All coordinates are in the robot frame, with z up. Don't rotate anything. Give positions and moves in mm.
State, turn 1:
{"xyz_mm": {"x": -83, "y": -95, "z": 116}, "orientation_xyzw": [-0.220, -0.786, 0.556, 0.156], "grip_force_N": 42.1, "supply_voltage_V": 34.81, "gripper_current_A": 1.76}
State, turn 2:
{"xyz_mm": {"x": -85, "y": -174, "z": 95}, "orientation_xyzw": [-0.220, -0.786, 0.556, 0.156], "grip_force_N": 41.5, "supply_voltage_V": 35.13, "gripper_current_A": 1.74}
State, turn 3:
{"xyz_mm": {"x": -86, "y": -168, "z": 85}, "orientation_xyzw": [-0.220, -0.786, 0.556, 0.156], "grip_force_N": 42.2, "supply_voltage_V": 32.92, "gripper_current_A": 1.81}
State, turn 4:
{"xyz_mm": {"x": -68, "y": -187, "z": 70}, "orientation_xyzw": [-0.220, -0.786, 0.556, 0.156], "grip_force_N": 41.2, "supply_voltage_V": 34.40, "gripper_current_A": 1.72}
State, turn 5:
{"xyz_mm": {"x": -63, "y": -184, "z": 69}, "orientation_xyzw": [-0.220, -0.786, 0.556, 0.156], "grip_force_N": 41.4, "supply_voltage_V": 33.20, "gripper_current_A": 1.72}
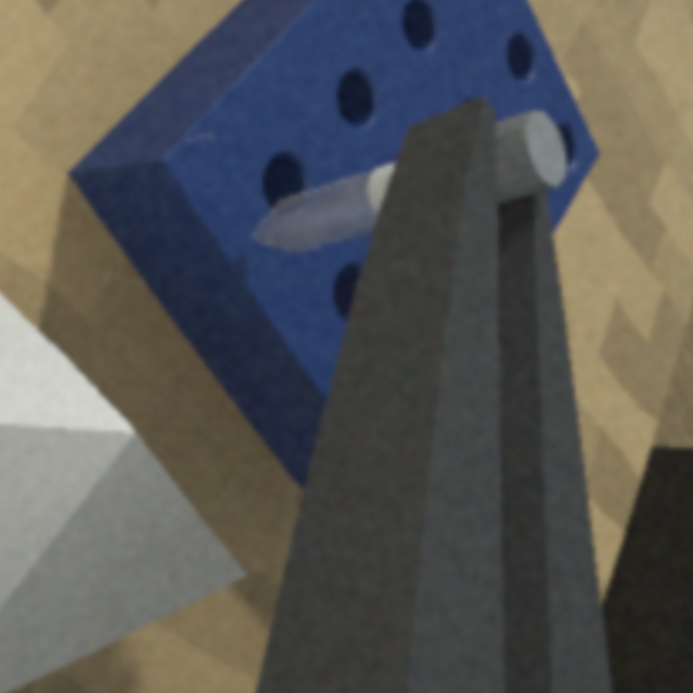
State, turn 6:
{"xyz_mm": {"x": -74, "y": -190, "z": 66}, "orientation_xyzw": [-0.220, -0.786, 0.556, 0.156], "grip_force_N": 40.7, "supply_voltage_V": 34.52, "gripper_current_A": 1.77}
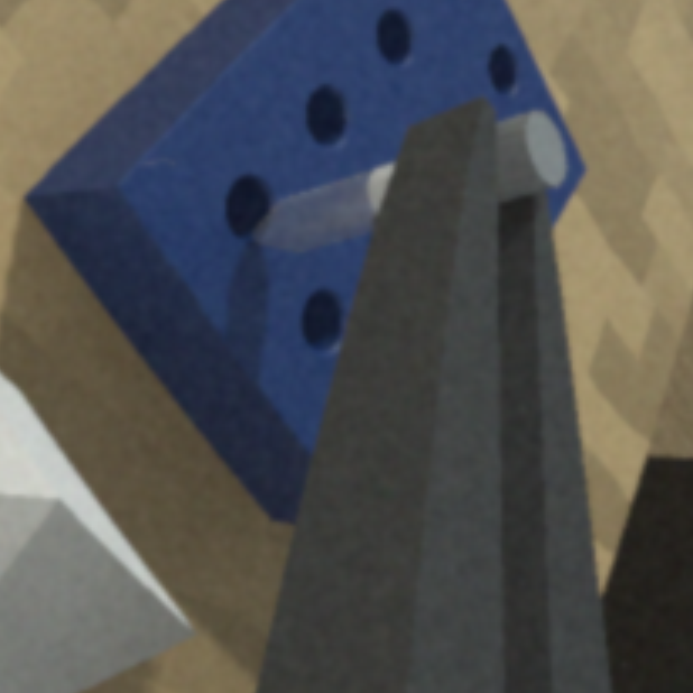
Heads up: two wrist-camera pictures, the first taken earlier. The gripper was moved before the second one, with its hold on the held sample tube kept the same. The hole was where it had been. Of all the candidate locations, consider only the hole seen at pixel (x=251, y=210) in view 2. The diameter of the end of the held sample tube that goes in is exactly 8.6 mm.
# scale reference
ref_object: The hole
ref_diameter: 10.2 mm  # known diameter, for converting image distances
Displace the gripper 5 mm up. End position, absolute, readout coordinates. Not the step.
{"x": -74, "y": -190, "z": 71}
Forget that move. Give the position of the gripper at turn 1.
{"x": -83, "y": -95, "z": 116}
